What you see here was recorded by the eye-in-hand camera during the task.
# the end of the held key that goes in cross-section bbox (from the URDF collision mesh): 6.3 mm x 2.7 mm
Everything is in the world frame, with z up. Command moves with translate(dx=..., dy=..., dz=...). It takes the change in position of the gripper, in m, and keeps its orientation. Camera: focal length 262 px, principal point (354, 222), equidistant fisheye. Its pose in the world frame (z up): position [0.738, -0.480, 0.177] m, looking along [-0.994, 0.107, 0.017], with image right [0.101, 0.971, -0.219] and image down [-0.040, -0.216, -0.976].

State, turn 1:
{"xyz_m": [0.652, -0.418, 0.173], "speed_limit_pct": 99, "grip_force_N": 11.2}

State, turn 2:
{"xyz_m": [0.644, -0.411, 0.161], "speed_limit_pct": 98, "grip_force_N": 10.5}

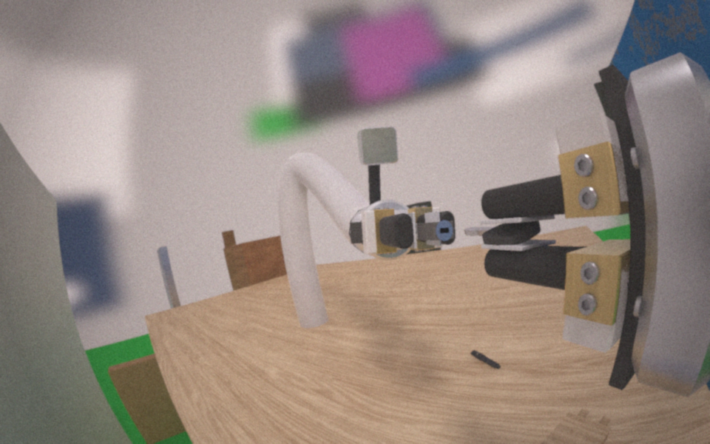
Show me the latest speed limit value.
98%
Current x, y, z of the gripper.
[0.644, -0.411, 0.161]
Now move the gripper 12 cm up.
translate(dx=0.000, dy=0.000, dz=0.120)
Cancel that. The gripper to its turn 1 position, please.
translate(dx=0.008, dy=-0.007, dz=0.012)
